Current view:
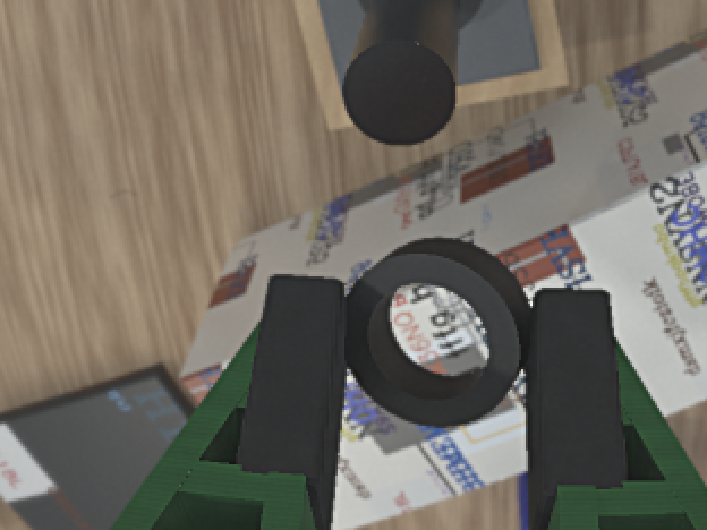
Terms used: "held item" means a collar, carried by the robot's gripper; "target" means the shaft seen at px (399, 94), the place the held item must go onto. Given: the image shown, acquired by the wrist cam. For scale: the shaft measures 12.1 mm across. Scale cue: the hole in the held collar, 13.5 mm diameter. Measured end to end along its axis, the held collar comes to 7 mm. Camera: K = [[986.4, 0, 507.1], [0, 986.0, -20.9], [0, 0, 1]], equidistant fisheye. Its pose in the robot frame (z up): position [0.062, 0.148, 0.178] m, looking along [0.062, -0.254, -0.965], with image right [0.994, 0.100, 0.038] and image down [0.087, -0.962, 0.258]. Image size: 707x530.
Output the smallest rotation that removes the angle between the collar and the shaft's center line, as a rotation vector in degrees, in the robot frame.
[13, 17, 0]
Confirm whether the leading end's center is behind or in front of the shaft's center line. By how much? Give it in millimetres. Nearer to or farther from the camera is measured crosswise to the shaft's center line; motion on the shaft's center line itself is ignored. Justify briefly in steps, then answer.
Leading end at (446, 321), shaft at (399, 94)
Gap along the axis ≈ 3.7 mm
Pushed straight on, it lands at (447, 303)
Its miss has a component of 204.0 px away from the viewer
Scale that way ≈ 7.93 px/mm
Offset = 204.0 / 7.93 = 25.7 mm
Final answer: 25.7 mm behind
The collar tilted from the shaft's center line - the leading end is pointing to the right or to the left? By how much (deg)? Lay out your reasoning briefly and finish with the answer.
Leading end at (446, 321)
10 mm back along its center line: (418, 352)
If it were straight, that would be at (445, 374)
The difference has a component of 28.6 px to the left
At about 9.66 px/mm, that's 28.6 / 9.66 = 3.0 mm
Its back end leans asin(3.0 / 10) = 17° that way, so its leading end points to the right
Final answer: 17 degrees right
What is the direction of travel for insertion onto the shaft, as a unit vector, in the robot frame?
[0.00, 0.00, -1.00]
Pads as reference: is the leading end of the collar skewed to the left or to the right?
Right
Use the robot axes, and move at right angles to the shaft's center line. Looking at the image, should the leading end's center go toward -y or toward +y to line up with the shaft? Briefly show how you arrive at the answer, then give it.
Move to the right ≈ -7.2 mm, along [1.00, -0.01, 0.00]
Move away from the viewer ≈ -25.7 mm, along [-0.01, -1.00, 0.00]
y: -7.2 × -0.01 + -25.7 × -1.0 = 25.8 mm
Final answer: +y
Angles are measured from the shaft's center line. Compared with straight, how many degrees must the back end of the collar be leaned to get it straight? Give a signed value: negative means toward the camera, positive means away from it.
+13°
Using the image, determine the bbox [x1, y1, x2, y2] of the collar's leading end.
[363, 237, 534, 401]
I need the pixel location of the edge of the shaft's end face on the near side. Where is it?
(403, 40)
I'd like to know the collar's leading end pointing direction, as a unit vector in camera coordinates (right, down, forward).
[0.24, -0.01, 0.97]
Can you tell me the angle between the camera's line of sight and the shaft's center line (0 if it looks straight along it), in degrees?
22
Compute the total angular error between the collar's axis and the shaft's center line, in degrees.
21
